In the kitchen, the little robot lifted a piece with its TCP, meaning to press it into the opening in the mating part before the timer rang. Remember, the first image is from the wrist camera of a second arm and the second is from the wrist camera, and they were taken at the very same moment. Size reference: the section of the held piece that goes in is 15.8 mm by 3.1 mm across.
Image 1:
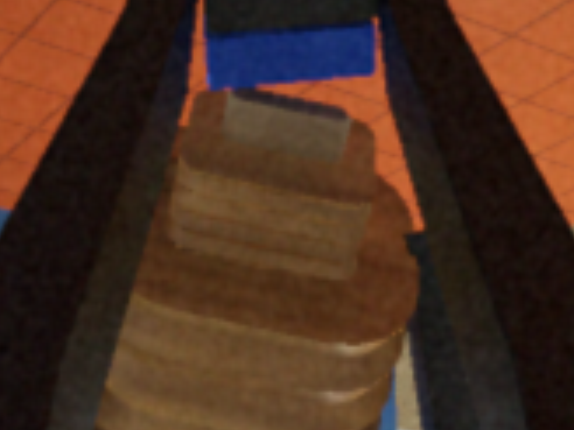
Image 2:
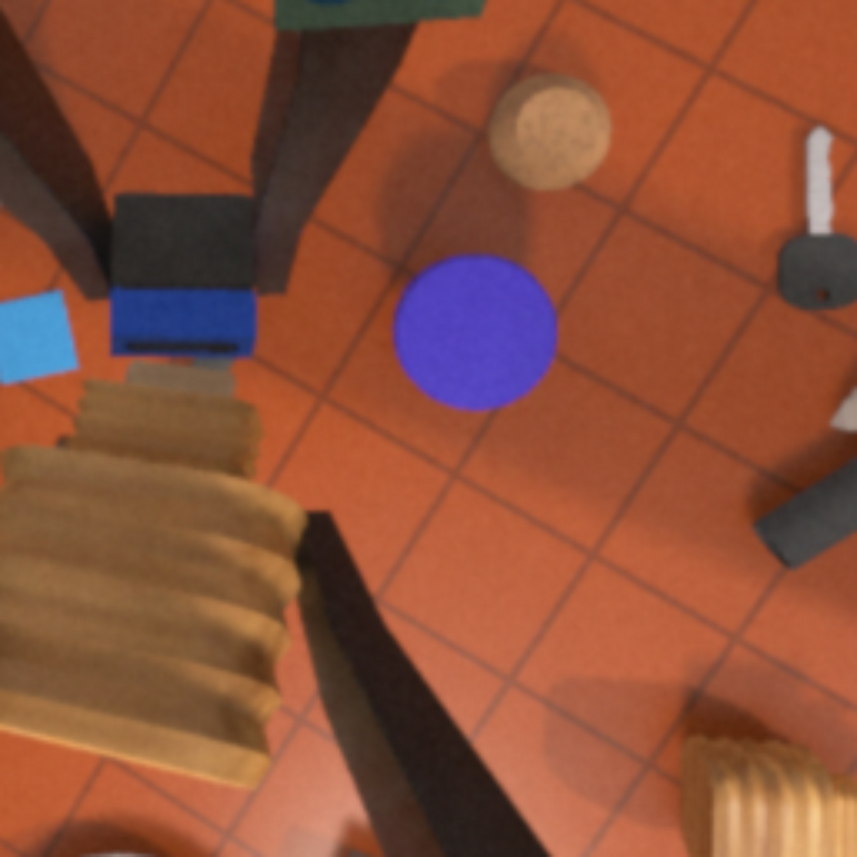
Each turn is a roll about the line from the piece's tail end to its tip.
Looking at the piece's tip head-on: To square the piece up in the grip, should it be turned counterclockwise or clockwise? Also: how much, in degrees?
11.8 deg counterclockwise
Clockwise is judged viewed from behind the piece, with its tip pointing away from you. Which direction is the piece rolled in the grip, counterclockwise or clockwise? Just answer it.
Counterclockwise
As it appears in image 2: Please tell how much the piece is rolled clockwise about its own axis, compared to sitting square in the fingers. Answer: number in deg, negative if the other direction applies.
-11.8
